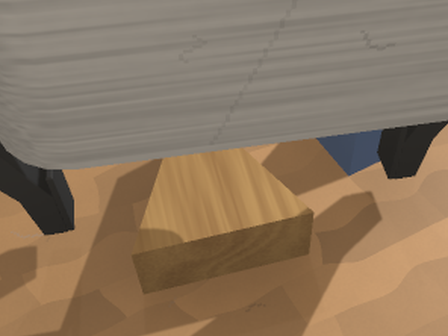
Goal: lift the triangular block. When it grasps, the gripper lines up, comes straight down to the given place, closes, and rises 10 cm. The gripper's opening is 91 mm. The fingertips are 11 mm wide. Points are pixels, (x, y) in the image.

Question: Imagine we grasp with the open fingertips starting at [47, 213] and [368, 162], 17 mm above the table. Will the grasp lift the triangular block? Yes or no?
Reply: Yes
